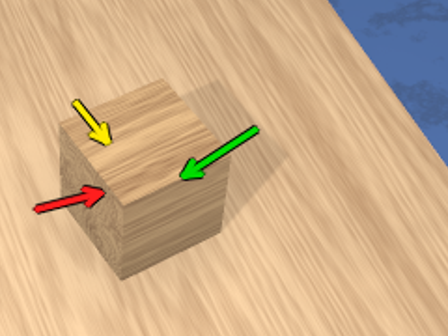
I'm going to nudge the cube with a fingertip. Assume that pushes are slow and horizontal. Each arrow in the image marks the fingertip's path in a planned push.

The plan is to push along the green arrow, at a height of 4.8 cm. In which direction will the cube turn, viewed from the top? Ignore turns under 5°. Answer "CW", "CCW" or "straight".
CW
